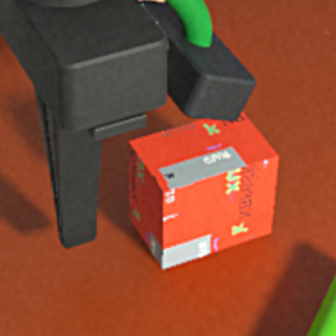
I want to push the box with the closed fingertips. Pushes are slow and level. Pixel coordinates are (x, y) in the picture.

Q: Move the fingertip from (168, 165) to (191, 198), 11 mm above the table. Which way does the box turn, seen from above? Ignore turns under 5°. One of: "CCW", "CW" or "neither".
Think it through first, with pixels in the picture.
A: In the picture, it goes mostly down.
The center of mass is at (201, 188). Projected to the push's height, it's at (200, 210).
The push's line passes through the center of mass.
Pushing down, through the center of mass, slides it with almost no turn.
Answer: neither
